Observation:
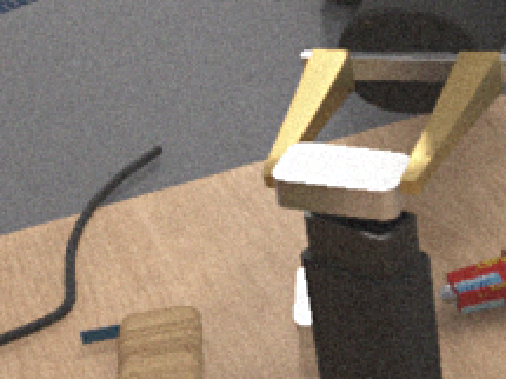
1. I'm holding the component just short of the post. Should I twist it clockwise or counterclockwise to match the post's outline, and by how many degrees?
Clockwise, 21 degrees.
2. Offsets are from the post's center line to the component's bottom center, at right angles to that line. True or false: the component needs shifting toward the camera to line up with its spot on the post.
False
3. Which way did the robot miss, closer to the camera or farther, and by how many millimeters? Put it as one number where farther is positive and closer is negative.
-17.1 mm
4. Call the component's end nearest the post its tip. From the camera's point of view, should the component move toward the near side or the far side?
Toward the far side.
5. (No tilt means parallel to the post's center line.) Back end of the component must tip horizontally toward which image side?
Left
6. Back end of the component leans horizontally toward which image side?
Right
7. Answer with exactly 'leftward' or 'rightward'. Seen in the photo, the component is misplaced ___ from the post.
leftward
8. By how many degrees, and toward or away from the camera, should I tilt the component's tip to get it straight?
3 degrees, toward the camera.
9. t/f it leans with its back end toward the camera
true
